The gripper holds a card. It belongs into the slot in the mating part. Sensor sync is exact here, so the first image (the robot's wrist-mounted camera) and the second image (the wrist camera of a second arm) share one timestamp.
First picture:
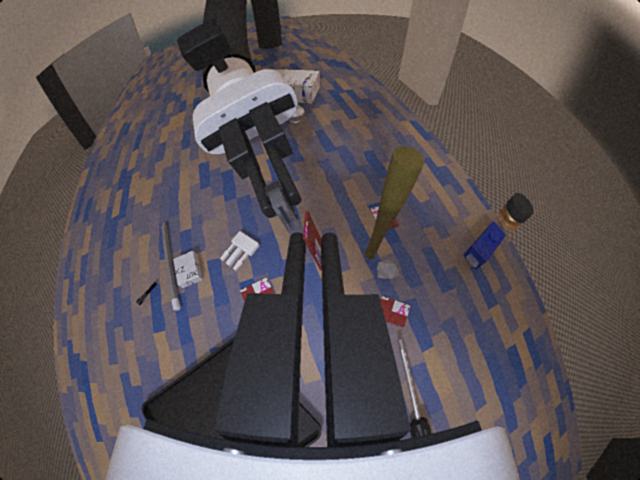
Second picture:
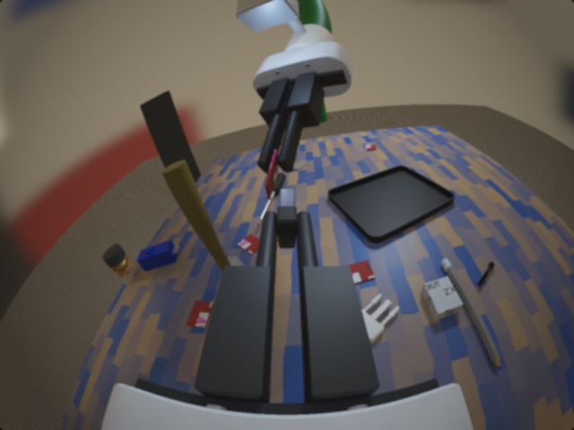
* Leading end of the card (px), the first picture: (313, 226)
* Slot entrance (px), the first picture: (287, 219)
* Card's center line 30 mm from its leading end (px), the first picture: (313, 252)
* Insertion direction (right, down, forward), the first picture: [-0.31, -0.67, 0.68]
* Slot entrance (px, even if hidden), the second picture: (286, 204)
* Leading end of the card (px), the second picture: (267, 193)
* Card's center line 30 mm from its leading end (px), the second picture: (276, 160)
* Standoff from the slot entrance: 14 mm
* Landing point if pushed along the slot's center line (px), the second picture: (266, 208)
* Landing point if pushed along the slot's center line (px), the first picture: (307, 213)

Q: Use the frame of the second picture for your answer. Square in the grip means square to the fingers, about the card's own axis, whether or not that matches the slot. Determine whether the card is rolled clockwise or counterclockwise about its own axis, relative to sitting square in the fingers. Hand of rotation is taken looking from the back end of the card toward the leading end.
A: Counterclockwise

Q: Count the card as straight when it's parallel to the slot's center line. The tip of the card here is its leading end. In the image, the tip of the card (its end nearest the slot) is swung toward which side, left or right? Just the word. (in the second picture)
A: left

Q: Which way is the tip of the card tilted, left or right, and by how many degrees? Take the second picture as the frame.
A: Left, 10.8 degrees

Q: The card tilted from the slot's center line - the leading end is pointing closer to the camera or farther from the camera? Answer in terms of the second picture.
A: Farther

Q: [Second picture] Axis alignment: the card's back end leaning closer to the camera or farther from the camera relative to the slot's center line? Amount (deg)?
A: Closer, 18.0°

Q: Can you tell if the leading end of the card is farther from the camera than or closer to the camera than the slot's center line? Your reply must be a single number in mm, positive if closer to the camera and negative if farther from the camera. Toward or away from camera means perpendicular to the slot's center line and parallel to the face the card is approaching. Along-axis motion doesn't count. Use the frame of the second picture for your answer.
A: -5

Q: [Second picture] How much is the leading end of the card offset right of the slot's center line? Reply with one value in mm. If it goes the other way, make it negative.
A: -14
